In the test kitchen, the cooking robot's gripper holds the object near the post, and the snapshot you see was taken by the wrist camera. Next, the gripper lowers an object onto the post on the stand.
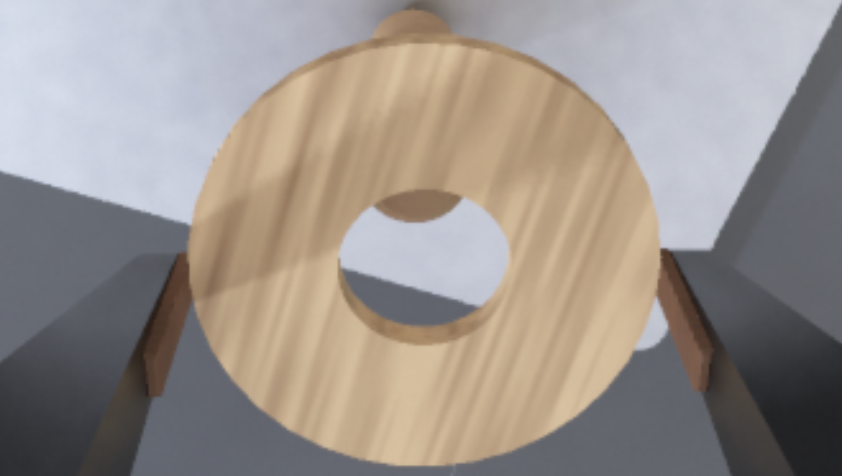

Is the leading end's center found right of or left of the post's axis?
right
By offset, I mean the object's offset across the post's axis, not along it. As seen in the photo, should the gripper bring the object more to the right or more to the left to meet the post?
It should bring it more to the left.
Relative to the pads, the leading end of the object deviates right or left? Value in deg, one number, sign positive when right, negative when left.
0.0
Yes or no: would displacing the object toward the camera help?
Yes
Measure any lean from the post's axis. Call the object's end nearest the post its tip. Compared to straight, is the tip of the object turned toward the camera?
No
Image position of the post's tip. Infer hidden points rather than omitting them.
(414, 184)
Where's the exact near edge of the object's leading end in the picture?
(419, 33)
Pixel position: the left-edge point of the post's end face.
(376, 185)
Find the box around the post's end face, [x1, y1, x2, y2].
[376, 150, 453, 217]
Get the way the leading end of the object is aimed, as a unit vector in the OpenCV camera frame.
[-0.01, -0.32, 0.95]
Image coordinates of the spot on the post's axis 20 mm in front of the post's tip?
(416, 281)
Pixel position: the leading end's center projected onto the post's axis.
(415, 204)
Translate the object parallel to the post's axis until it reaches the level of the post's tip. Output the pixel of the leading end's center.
(423, 232)
